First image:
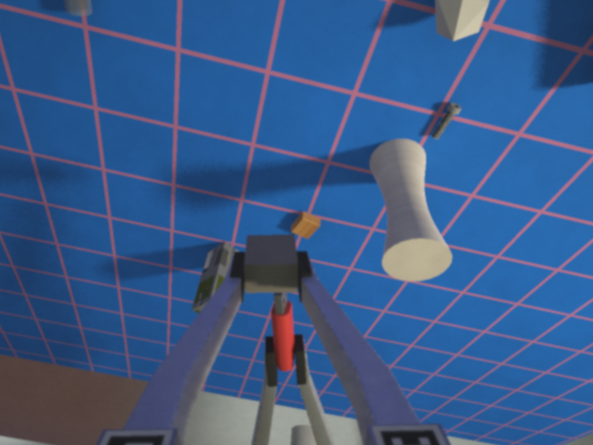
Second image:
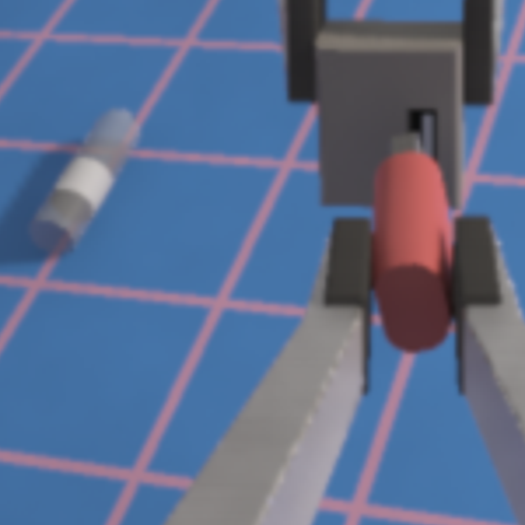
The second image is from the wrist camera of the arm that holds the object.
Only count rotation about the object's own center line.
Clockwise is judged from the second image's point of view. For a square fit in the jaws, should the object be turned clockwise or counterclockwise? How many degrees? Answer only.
Clockwise, 12 degrees
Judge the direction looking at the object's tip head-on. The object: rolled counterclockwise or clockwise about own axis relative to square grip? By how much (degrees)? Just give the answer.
Clockwise, 12 degrees
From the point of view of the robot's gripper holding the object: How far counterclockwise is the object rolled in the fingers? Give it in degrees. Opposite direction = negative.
12
